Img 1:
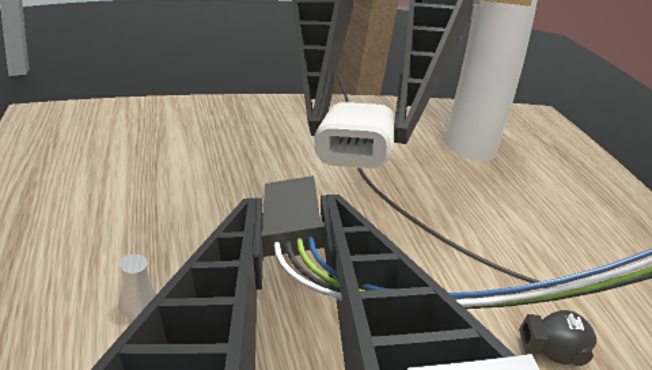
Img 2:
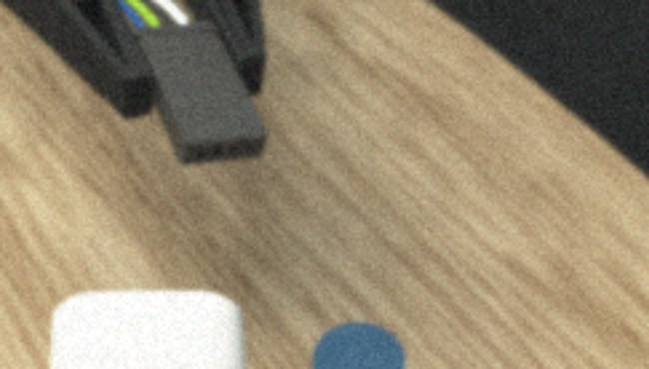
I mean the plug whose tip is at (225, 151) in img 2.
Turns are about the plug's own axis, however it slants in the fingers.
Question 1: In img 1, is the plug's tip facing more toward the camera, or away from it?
Away

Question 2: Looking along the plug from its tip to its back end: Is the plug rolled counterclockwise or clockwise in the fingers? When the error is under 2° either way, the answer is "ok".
Clockwise

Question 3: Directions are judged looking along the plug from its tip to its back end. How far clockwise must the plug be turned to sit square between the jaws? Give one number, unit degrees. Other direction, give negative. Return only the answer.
-7
